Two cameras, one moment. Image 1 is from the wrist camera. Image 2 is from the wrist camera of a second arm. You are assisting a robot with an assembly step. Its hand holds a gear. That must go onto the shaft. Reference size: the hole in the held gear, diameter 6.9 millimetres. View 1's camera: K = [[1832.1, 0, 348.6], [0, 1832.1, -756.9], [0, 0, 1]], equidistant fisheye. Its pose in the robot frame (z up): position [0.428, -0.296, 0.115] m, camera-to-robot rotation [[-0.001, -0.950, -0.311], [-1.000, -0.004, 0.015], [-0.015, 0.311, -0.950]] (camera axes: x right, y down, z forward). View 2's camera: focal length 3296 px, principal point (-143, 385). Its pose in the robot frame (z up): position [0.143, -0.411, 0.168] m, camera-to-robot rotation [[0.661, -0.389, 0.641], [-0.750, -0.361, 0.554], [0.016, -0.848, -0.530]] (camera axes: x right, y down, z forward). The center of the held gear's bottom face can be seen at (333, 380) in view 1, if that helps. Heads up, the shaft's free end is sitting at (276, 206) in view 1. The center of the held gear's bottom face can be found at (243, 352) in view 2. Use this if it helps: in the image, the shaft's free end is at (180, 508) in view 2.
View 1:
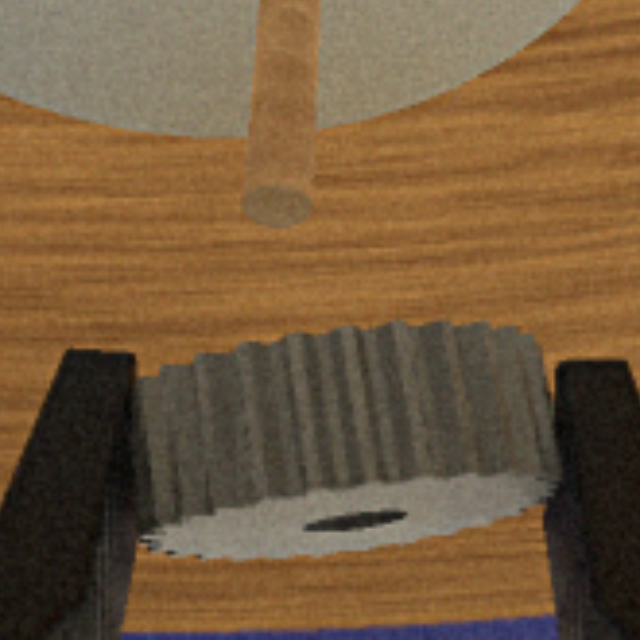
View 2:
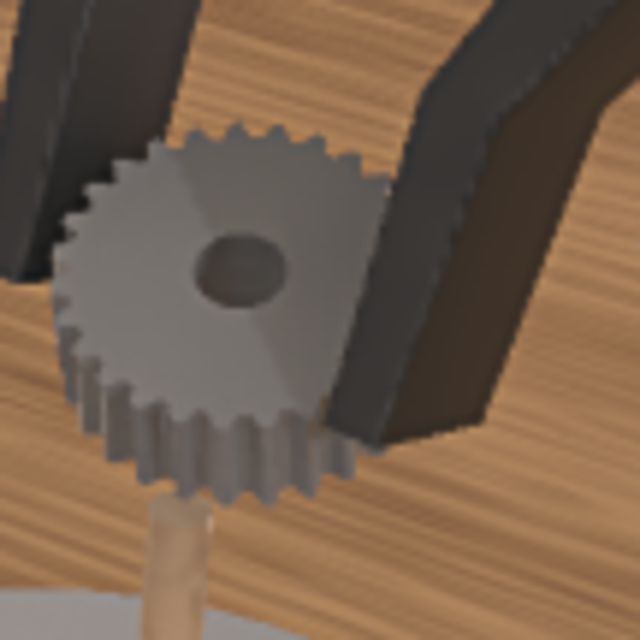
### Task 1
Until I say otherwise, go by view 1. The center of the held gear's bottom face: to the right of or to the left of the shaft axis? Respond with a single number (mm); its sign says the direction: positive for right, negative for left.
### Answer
4
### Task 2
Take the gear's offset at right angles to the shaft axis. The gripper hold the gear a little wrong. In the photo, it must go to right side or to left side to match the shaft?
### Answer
Left side
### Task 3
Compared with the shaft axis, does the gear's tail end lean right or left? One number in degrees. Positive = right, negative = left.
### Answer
10
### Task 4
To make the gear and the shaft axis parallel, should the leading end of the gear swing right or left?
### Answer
Right
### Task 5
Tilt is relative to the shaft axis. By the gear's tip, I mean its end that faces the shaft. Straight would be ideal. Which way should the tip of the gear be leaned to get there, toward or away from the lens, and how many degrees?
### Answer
Away from the lens, 22°
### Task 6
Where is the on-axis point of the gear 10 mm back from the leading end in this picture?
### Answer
(354, 517)
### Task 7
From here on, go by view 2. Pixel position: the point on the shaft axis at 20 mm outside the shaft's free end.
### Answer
(198, 290)
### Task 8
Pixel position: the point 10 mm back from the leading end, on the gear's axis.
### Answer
(240, 273)
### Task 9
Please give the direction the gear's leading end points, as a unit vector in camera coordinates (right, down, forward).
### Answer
[0.12, 0.57, 0.81]
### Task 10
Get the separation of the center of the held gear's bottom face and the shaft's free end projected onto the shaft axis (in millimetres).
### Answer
16
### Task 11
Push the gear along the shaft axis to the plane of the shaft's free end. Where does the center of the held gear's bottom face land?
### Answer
(226, 530)
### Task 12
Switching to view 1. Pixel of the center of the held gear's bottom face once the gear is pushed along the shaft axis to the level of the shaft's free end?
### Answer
(337, 207)
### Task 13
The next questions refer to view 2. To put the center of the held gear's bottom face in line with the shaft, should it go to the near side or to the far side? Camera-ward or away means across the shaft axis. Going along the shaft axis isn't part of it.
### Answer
Far side
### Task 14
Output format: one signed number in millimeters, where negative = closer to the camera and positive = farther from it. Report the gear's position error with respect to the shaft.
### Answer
-2
